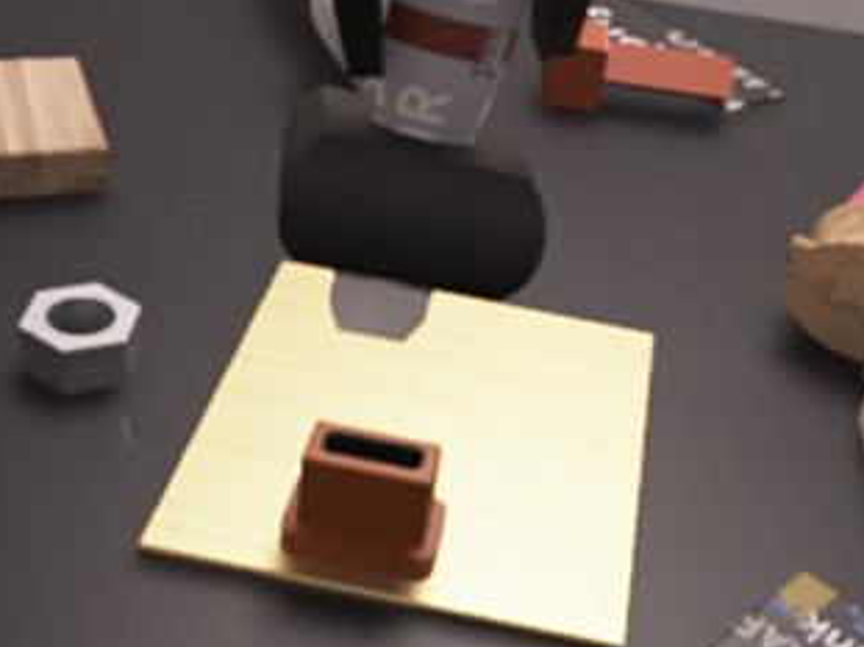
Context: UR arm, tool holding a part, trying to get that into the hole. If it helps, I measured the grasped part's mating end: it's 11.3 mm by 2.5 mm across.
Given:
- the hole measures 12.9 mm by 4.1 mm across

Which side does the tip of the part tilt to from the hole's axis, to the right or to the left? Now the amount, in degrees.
left, 7°
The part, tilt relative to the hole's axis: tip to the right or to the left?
left
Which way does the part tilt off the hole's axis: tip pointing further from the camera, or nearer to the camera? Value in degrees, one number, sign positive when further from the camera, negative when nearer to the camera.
-11
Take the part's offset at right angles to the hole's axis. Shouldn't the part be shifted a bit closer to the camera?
No
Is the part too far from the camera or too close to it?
Too close to the camera, by 13 mm.
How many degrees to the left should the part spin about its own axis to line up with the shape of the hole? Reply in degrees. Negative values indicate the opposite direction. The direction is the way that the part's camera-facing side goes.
+13
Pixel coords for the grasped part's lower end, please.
[370, 334]
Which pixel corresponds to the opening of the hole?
[373, 449]
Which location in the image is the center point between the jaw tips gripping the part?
[458, 55]
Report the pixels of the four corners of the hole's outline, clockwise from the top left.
[329, 430], [423, 450], [418, 469], [322, 449]
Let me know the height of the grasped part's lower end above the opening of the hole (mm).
27 mm
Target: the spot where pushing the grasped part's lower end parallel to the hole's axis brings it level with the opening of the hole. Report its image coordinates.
[349, 512]
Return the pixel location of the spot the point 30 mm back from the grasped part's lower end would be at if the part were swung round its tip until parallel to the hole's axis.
[397, 98]
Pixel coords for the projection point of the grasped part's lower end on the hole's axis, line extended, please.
[394, 276]
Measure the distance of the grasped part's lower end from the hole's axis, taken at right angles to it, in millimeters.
13 mm
